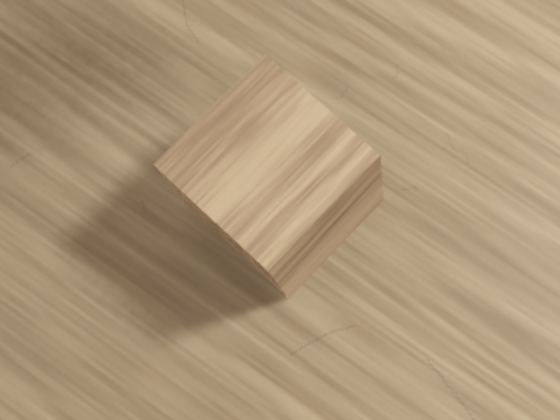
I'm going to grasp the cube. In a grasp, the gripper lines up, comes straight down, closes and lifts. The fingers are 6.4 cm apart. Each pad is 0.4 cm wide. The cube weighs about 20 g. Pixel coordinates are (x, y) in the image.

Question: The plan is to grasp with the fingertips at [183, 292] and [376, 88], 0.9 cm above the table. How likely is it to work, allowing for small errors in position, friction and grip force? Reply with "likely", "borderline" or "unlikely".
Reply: likely
